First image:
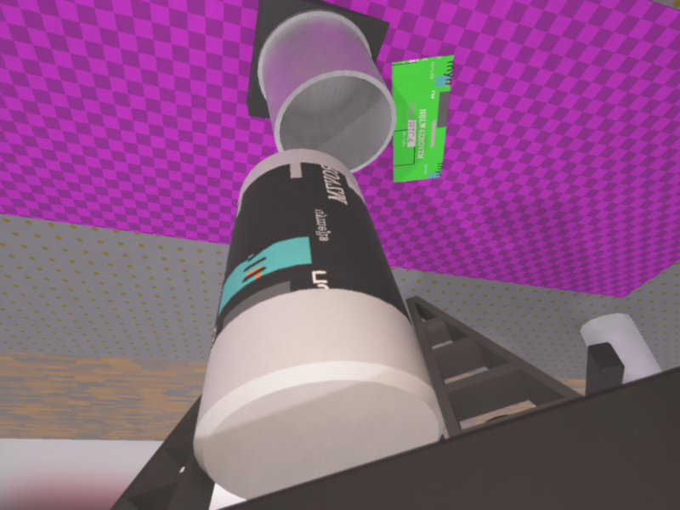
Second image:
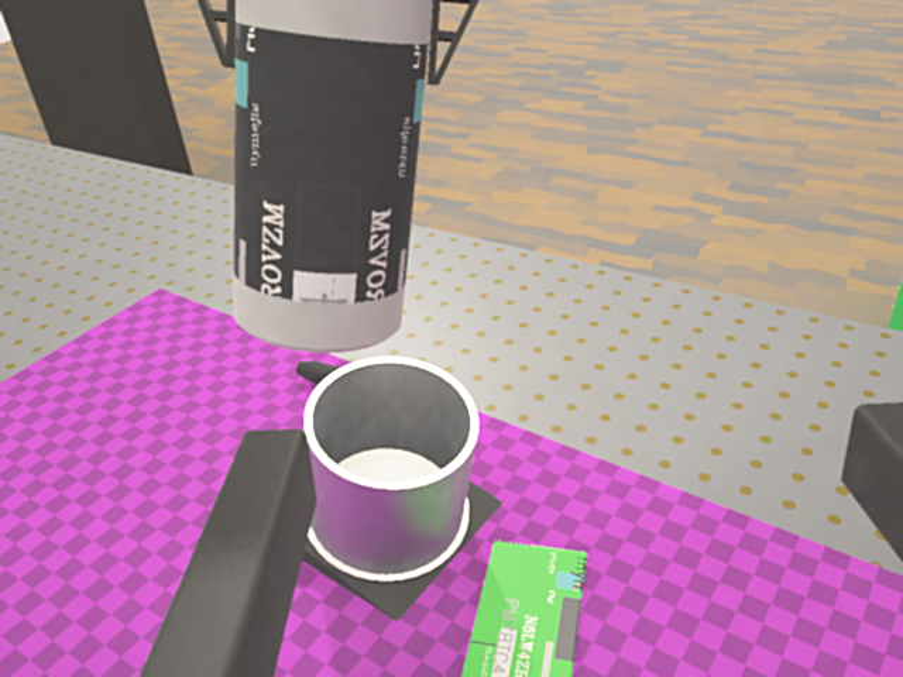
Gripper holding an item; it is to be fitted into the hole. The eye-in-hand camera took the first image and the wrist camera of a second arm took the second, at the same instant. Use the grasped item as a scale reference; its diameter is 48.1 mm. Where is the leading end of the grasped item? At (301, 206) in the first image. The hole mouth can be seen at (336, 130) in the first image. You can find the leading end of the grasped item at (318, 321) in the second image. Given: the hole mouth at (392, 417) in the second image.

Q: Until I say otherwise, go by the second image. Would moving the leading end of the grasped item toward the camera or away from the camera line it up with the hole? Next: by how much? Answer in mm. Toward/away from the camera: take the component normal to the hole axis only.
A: Toward, 4.8 mm

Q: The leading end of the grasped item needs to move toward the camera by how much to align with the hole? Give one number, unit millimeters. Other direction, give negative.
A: 4.8
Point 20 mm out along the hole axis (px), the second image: (394, 374)
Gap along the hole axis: 36.8 mm

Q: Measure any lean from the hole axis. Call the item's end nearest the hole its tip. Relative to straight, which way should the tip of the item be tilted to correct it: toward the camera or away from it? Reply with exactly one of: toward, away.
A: away
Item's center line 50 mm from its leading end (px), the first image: (309, 287)
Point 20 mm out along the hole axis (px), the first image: (347, 160)
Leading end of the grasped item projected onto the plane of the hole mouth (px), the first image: (287, 147)
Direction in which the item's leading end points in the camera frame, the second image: [-0.11, 0.91, 0.39]

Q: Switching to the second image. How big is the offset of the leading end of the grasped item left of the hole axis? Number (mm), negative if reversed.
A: 22.7
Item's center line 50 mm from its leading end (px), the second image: (327, 148)
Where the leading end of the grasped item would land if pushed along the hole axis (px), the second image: (321, 406)

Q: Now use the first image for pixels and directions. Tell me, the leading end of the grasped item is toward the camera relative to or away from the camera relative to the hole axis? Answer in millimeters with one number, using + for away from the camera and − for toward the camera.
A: 0.8
